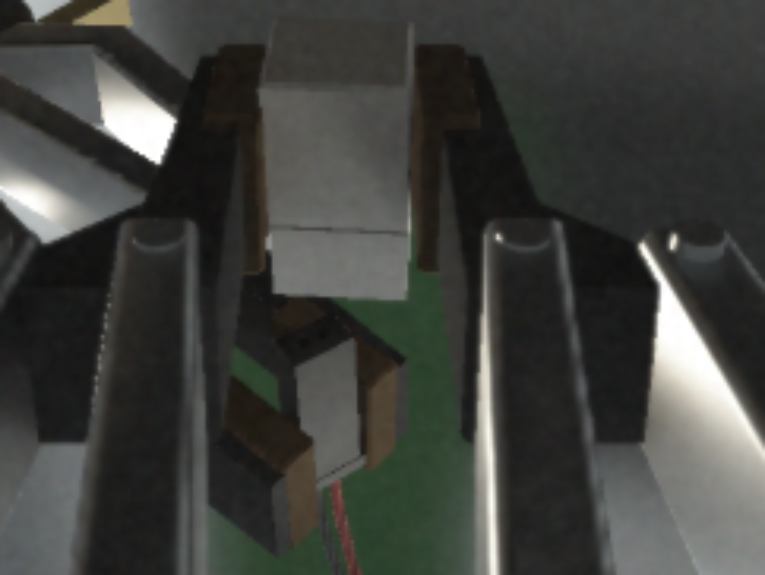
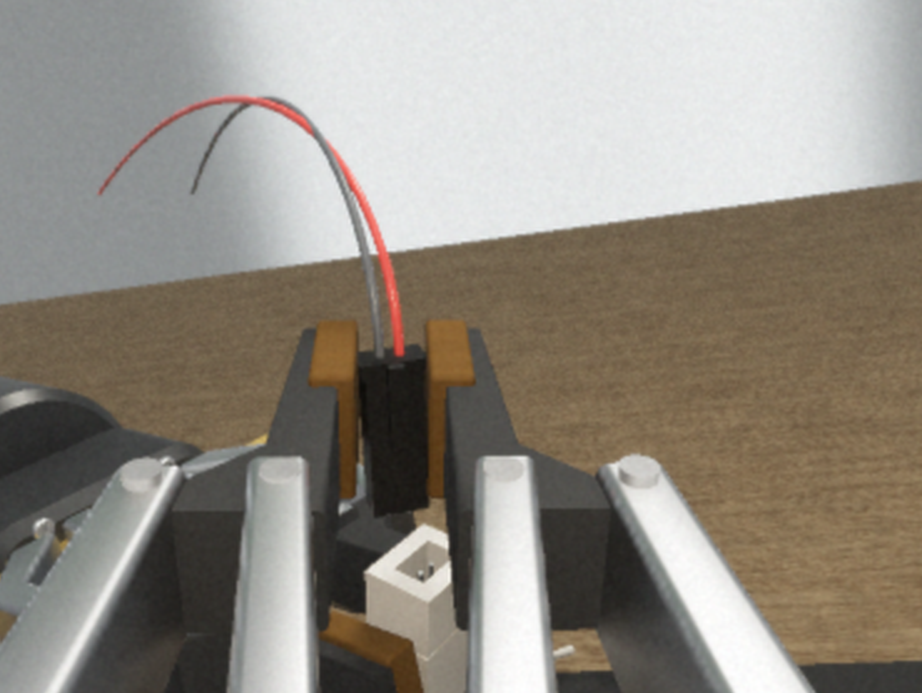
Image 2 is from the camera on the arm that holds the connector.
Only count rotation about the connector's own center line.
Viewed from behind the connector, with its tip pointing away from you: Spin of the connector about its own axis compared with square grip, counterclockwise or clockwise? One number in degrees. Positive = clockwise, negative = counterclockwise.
-14.5
